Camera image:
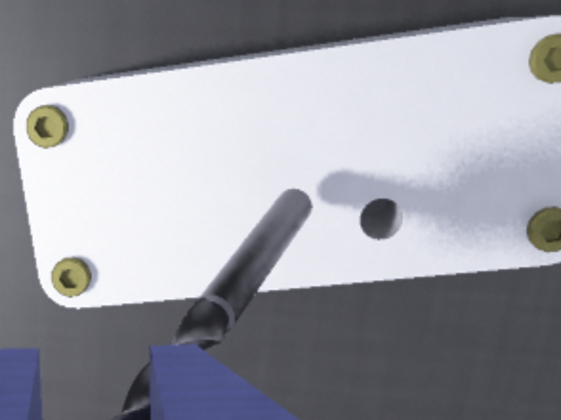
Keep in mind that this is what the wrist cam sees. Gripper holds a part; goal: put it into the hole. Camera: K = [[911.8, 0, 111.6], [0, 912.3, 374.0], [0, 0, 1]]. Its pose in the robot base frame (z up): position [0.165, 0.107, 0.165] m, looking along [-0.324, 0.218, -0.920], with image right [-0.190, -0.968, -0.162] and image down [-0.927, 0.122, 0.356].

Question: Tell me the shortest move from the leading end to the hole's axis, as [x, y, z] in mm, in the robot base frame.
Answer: [-5.7, -12.2, 0.0]
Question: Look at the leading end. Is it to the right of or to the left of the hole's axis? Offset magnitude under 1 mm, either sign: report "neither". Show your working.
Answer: Leading end at [295, 204], hole at [381, 219]
Gap along the axis ≈ 7.8 mm
Pushed straight in, it lands at [294, 194]
Its miss has a component of 89.0 px to the left
Scale that way ≈ 6.8 px/mm
Offset = 89.0 / 6.8 = 13.1 mm
=> left
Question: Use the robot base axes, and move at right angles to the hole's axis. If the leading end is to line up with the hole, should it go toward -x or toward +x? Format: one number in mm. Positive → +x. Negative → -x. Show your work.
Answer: Move to the right ≈ 13.1 mm, along [-0.19, -0.98, 0.00]
Move toward the bottom of the picture ≈ 3.3 mm, along [-0.98, 0.19, 0.00]
x: 13.1 × -0.19 + 3.3 × -0.98 = -5.7 mm
=> -5.7
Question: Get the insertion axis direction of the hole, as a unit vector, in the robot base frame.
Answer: [0.00, 0.00, -1.00]
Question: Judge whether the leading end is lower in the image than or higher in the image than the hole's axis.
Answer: higher
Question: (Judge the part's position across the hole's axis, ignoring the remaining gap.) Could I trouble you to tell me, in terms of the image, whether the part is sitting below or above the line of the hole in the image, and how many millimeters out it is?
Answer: Above, 3.3 mm
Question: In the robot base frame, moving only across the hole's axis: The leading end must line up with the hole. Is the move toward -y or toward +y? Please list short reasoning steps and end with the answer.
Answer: Move to the right ≈ 13.1 mm, along [-0.19, -0.98, 0.00]
Move toward the bottom of the picture ≈ 3.3 mm, along [-0.98, 0.19, 0.00]
y: 13.1 × -0.98 + 3.3 × 0.19 = -12.2 mm
=> -y
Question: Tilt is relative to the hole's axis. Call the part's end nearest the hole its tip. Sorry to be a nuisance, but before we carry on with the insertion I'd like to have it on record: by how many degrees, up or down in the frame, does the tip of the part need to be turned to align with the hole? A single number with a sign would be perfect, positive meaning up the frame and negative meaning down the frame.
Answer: -13°
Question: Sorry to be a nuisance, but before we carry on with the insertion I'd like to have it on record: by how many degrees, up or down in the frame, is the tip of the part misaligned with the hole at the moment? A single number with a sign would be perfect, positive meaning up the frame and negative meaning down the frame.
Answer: +13°
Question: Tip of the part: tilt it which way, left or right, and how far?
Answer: 16° to the left
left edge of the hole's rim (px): [359, 218]
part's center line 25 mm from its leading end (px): [238, 281]
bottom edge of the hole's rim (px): [379, 240]
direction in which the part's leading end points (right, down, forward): [0.43, -0.52, 0.74]
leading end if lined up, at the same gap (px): [387, 230]
